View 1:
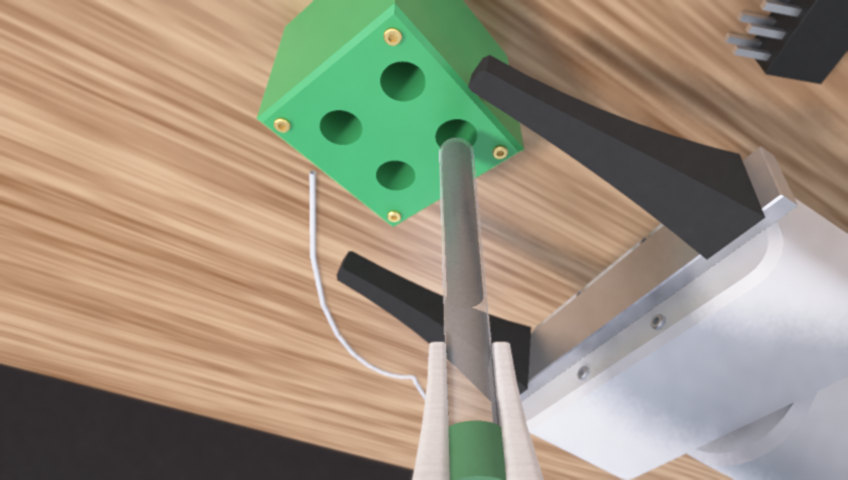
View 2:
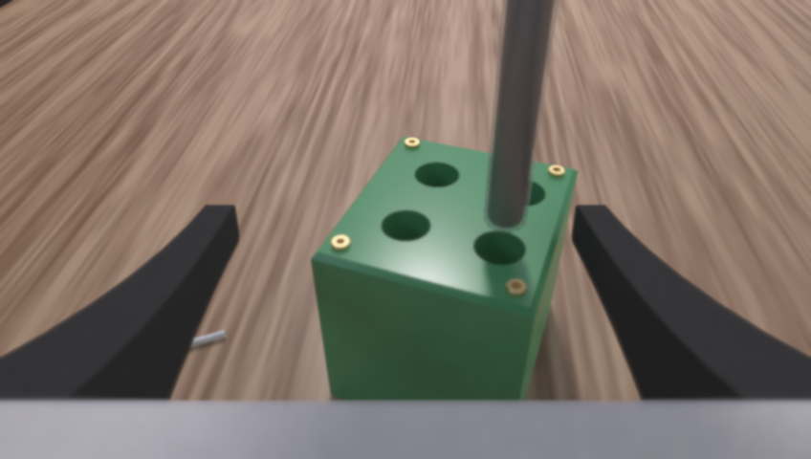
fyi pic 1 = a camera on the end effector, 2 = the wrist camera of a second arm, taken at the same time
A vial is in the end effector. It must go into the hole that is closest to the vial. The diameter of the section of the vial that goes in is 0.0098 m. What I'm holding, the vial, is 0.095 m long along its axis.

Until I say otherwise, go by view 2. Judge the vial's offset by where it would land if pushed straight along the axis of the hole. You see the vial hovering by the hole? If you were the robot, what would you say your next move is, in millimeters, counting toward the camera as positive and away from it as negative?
+1 mm
